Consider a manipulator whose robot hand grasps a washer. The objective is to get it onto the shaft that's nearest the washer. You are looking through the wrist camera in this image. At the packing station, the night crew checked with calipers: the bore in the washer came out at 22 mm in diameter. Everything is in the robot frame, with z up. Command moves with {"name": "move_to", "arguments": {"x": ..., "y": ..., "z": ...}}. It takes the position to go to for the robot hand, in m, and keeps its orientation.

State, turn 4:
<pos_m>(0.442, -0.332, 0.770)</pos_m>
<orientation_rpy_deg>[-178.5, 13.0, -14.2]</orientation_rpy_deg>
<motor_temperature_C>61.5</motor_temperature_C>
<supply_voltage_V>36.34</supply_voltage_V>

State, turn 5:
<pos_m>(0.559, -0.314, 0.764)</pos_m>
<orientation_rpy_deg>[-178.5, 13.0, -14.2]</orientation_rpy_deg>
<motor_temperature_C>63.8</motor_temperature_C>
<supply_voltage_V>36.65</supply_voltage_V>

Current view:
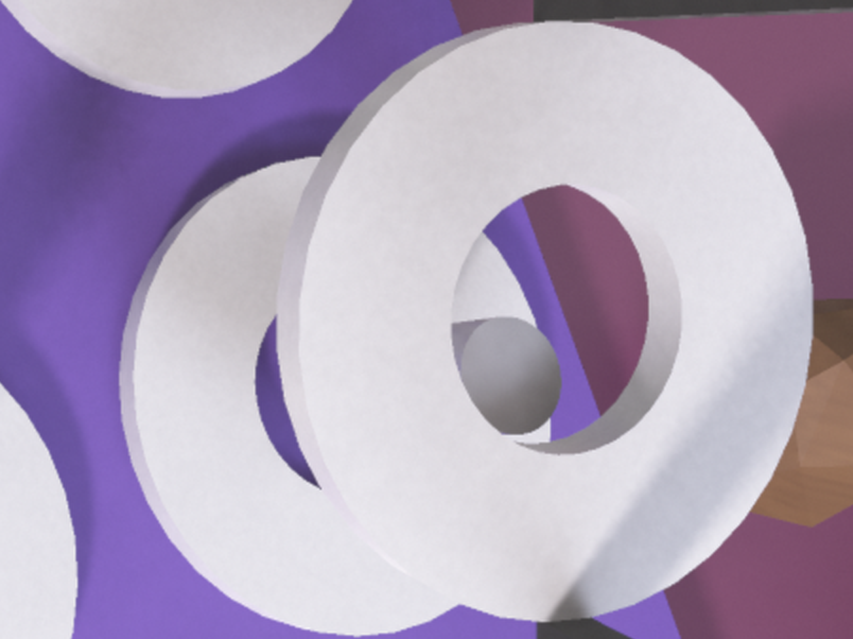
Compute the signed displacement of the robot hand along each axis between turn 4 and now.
(0.117, 0.018, -0.006)
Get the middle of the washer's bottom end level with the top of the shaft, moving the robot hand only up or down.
{"name": "move_to", "arguments": {"x": 0.559, "y": -0.314, "z": 0.756}}
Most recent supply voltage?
36.65 V
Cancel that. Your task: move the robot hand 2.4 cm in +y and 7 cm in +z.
{"name": "move_to", "arguments": {"x": 0.559, "y": -0.290, "z": 0.834}}
